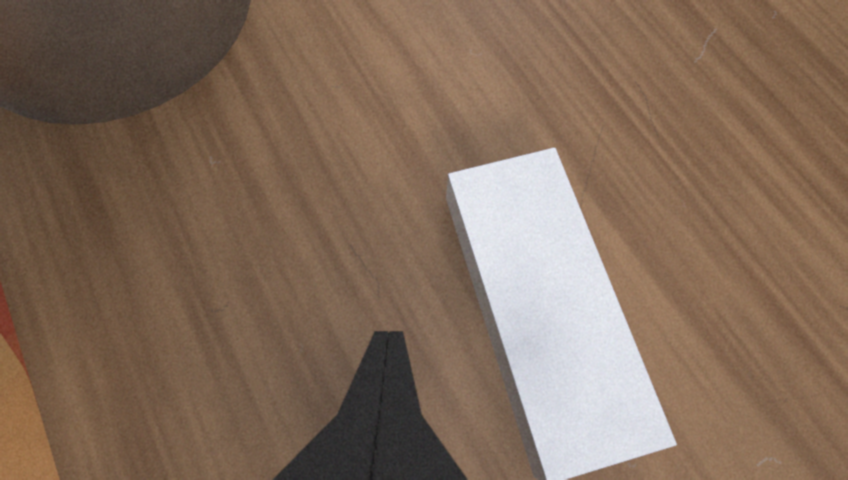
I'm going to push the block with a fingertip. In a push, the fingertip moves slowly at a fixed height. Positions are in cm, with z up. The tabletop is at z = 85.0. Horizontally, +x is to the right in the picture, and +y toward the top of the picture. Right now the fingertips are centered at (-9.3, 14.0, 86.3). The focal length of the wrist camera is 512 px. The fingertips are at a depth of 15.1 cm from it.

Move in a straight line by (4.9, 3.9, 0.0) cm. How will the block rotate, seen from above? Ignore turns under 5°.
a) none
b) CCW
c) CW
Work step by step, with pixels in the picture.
The push goes from (389, 346) to (545, 224).
In the picture, it goes mostly right.
The center of mass is at (544, 304). Projected to the push's height, it's at (547, 301).
The push's line passes above the center of mass.
Pushing right, above the center of mass, turns it clockwise.
Answer: c

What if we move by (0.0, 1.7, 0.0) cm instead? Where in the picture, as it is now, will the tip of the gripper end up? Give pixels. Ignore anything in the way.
(390, 291)
